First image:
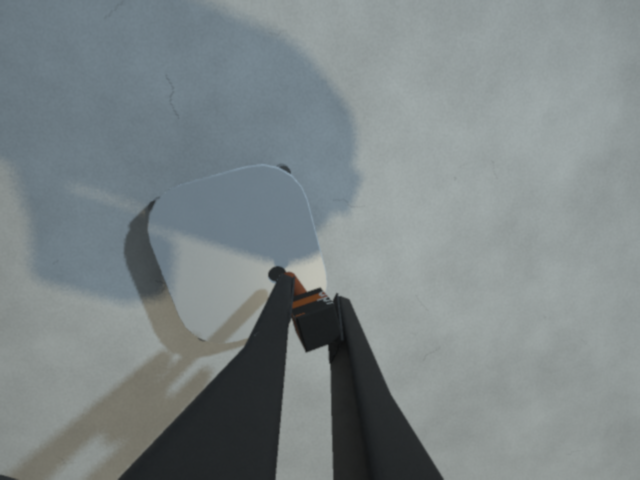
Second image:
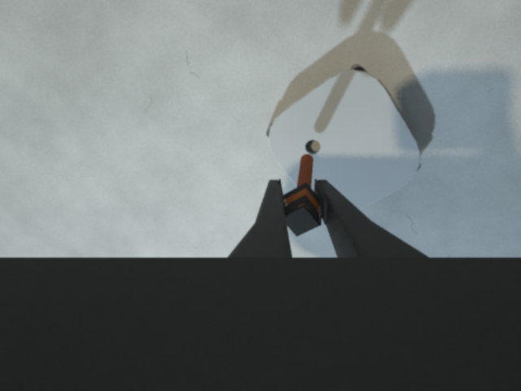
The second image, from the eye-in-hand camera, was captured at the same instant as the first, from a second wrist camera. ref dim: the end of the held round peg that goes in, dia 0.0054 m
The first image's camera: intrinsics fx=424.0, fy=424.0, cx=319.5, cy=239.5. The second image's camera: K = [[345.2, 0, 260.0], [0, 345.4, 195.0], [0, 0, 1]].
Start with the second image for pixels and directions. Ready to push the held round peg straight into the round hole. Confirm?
Not yet. Swing the held round peg's tail end 3° right and 6° closer to the camera, pivoting on its tip. Move the held round peg 2.5 mm right and 2.4 mm closer to the camera. Then slide it straight in.
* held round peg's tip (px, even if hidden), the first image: (288, 278)
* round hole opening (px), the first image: (277, 275)
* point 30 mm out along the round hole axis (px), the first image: (285, 311)
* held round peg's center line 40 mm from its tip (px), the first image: (316, 323)
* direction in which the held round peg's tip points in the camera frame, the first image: [-0.25, -0.19, 0.95]
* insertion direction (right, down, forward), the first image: [-0.17, -0.27, 0.95]
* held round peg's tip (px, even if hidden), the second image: (307, 159)
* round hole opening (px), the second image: (312, 147)
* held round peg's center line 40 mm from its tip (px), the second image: (300, 215)
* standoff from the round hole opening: 8.0 mm
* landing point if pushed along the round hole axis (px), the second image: (307, 152)
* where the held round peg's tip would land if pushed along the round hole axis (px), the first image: (286, 270)
